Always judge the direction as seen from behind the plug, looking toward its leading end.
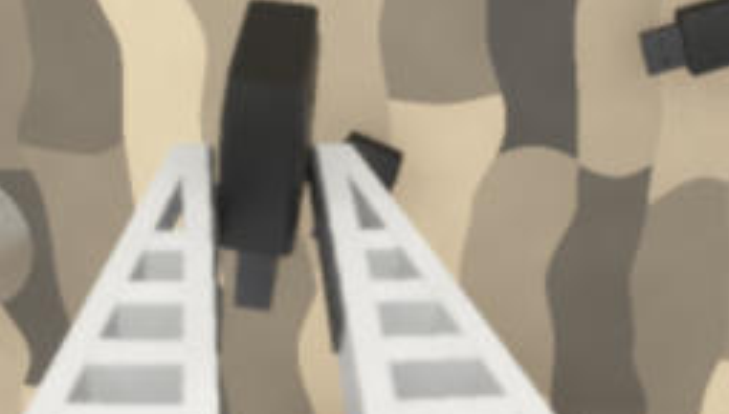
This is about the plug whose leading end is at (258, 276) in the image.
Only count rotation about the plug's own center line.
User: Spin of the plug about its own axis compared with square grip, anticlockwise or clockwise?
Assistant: Clockwise

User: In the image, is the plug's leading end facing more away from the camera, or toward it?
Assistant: Away

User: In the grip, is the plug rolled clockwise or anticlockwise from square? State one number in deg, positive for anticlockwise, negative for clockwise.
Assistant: -12
